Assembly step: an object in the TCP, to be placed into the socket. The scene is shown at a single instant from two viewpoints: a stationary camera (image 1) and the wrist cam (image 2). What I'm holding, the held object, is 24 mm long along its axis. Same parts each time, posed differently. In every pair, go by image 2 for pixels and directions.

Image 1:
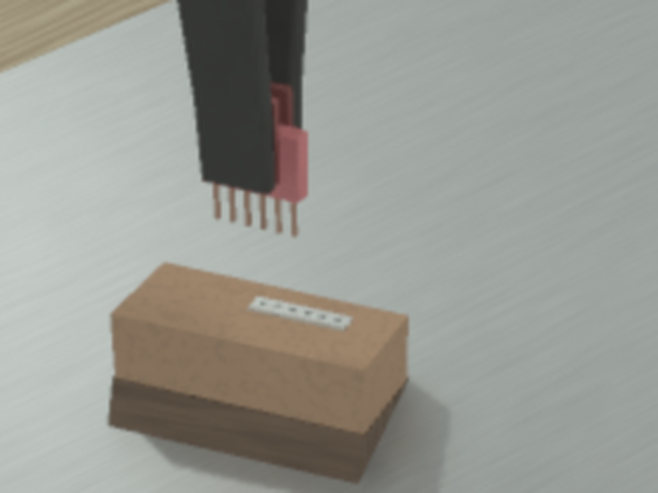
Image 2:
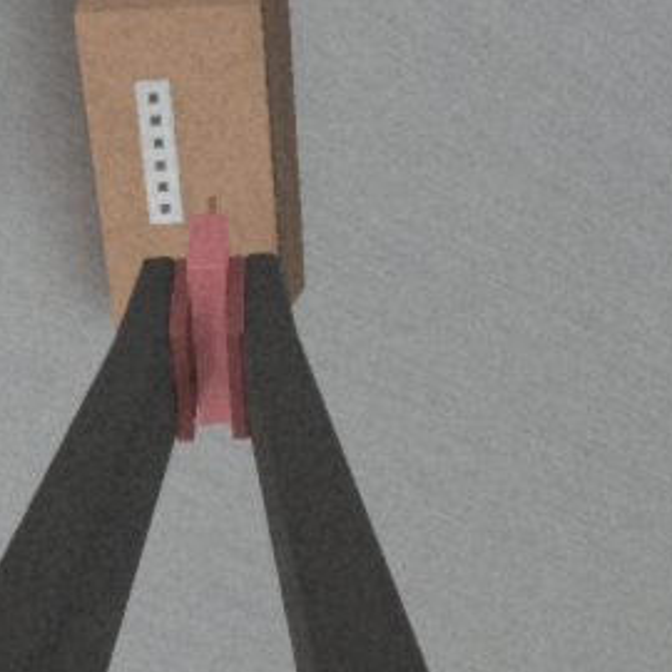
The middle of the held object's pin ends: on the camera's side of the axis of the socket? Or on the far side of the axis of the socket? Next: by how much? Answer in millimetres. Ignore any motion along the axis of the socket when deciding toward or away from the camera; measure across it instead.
Far side, 4.1 mm

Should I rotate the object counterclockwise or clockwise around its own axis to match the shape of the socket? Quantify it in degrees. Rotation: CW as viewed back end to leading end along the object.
Counterclockwise, 1 degree

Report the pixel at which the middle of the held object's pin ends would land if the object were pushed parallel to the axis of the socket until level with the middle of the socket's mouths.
(221, 188)

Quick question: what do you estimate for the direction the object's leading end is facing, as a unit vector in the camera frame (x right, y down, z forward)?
[-0.05, -0.47, 0.88]

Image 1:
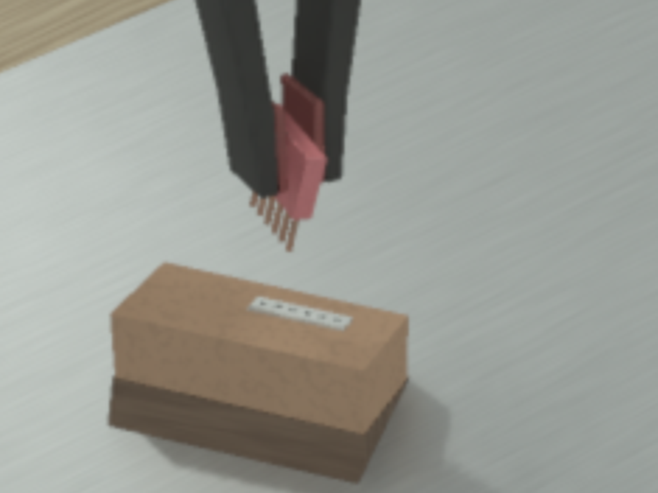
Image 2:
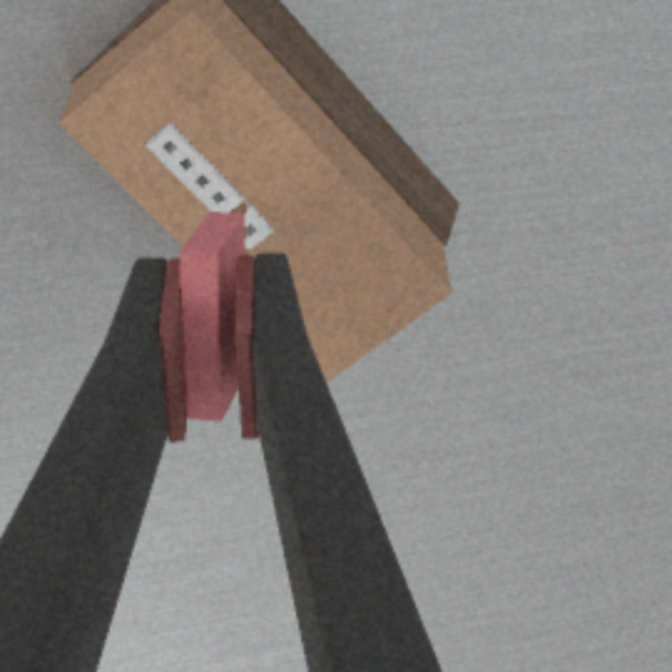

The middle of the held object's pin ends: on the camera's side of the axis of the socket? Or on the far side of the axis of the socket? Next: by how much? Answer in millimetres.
Far side, 1.0 mm

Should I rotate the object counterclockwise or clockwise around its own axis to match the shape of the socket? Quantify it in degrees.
Counterclockwise, 40 degrees

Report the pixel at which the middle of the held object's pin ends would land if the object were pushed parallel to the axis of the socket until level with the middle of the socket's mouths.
(250, 200)

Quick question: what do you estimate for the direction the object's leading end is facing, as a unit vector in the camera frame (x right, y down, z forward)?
[0.16, -0.37, 0.91]

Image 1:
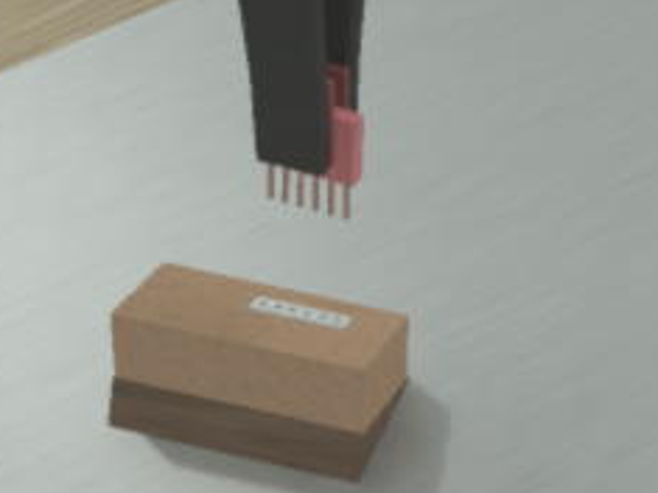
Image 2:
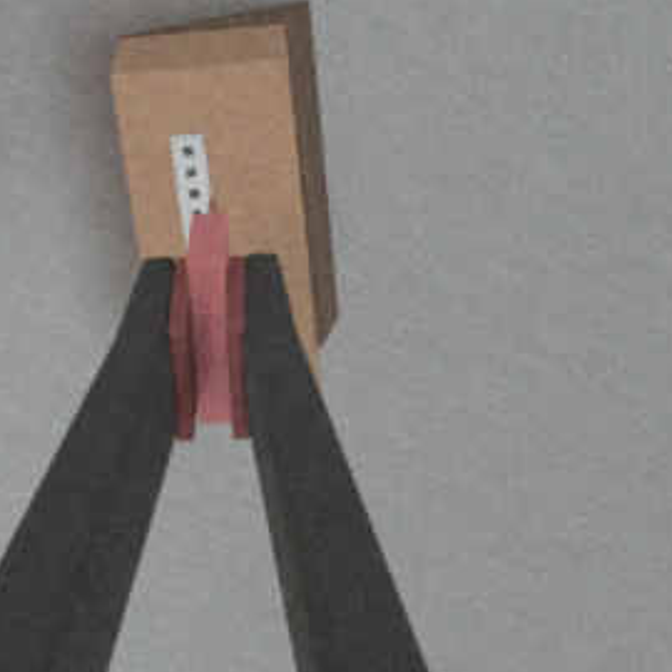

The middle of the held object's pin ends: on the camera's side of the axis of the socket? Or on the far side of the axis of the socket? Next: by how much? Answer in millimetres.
Camera's side, 5.1 mm

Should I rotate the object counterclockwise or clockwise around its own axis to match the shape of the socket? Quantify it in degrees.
Counterclockwise, 3 degrees

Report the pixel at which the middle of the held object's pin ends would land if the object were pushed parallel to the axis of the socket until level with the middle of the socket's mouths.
(222, 176)

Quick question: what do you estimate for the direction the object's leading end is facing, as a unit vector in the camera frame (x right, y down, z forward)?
[-0.05, -0.45, 0.89]

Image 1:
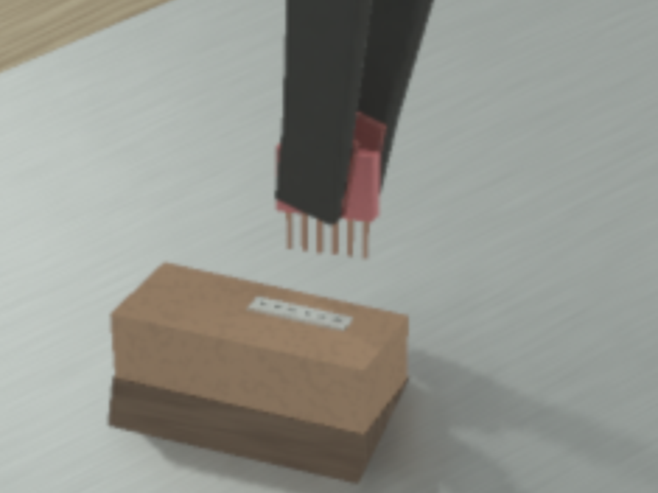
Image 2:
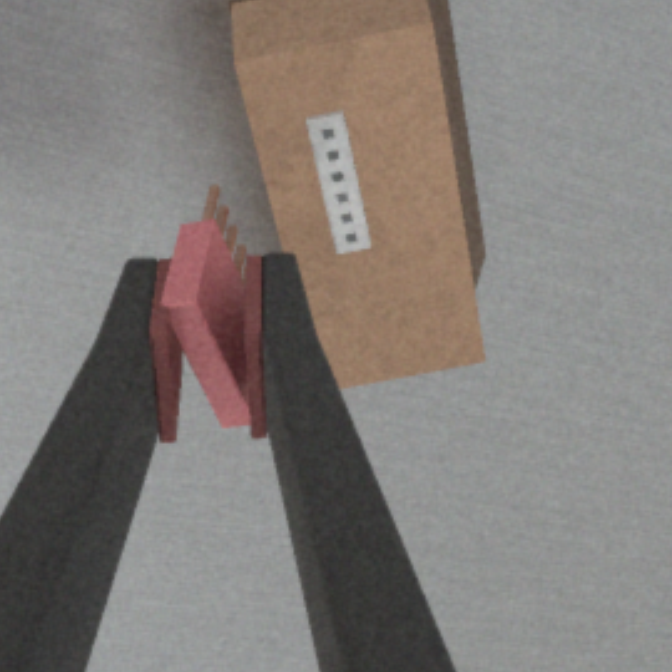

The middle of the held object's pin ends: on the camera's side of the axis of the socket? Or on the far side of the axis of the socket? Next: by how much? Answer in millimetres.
Far side, 1.5 mm

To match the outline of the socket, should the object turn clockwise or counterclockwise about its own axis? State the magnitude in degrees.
Clockwise, 6 degrees

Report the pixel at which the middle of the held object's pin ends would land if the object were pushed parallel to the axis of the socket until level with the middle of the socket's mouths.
(235, 206)

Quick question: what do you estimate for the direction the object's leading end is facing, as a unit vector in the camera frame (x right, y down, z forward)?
[0.09, -0.70, 0.71]
